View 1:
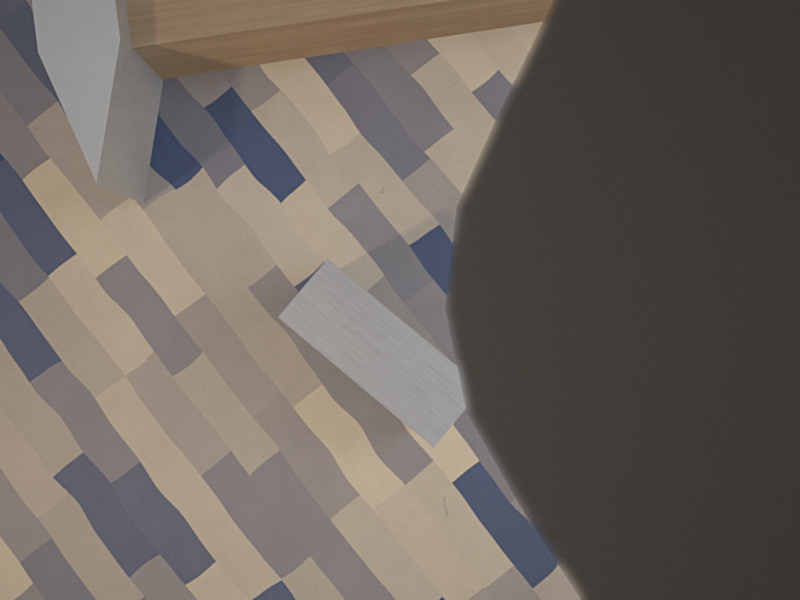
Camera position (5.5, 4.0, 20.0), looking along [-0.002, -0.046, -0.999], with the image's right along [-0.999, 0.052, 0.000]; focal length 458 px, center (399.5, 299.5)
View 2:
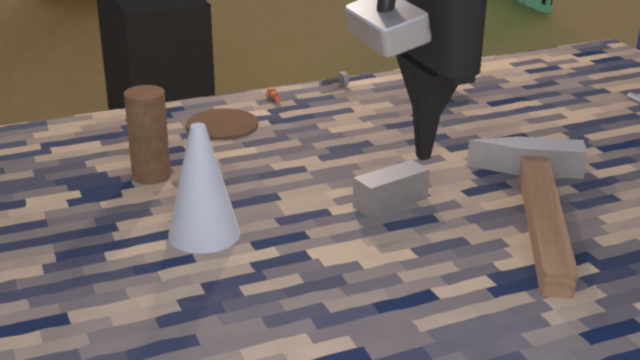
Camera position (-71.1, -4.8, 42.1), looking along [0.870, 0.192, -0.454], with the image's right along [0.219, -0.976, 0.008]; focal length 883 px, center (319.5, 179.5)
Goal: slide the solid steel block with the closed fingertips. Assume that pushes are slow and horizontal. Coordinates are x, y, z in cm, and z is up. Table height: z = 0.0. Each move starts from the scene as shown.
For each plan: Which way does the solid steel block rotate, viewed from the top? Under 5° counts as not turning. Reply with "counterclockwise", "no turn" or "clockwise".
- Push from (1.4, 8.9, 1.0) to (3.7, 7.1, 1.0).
no turn
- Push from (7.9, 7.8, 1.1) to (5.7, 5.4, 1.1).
counterclockwise
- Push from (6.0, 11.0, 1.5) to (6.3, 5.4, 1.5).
counterclockwise
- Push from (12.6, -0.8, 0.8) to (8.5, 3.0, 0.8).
no turn
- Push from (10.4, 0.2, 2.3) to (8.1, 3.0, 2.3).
no turn
